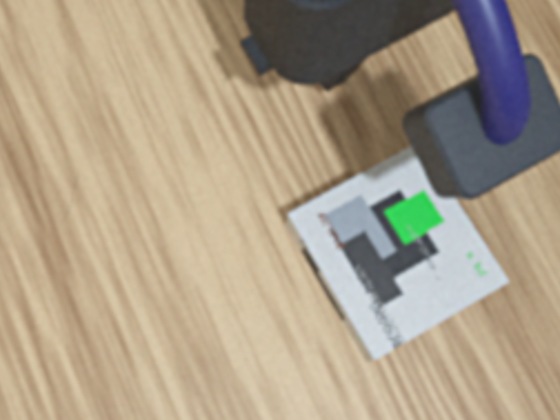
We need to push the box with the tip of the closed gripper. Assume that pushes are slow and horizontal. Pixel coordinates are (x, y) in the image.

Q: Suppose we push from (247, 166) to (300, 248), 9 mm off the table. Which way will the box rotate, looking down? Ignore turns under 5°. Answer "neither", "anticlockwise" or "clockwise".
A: anticlockwise

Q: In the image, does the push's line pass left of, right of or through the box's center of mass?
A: Left of it

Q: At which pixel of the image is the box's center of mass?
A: (392, 252)

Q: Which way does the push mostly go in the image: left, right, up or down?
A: down
